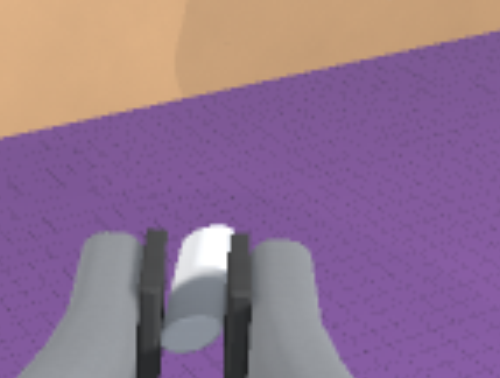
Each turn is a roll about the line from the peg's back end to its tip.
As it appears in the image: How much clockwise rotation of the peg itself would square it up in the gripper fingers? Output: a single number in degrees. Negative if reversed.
24

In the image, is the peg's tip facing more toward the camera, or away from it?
Away
